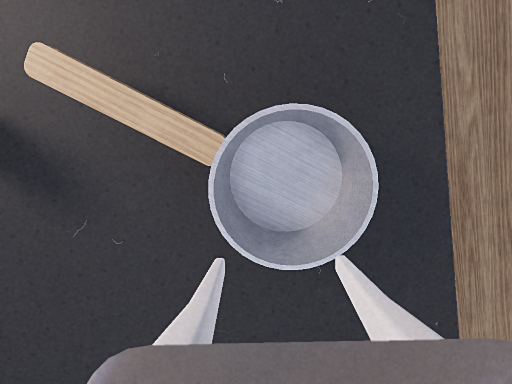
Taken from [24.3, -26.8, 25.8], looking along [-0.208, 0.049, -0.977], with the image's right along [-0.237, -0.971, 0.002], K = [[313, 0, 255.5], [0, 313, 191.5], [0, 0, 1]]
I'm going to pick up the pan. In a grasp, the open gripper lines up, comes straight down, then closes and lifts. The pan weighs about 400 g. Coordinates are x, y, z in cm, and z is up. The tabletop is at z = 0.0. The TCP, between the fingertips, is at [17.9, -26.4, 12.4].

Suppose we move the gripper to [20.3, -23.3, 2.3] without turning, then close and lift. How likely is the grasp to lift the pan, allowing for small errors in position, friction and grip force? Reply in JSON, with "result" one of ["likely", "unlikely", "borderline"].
{"result": "likely"}

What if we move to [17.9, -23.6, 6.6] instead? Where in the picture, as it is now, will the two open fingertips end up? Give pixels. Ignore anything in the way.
[191, 235] and [270, 233]

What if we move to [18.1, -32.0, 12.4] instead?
[344, 232] and [458, 230]

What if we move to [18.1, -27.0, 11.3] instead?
[238, 248] and [342, 246]

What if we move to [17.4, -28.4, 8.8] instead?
[267, 237] and [356, 235]

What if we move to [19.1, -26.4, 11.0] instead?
[221, 232] and [324, 229]

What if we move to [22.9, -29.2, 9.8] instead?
[258, 141] and [359, 139]

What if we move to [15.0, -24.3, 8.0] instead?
[212, 283] and [294, 281]

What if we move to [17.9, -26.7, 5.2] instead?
[239, 217] and [313, 216]
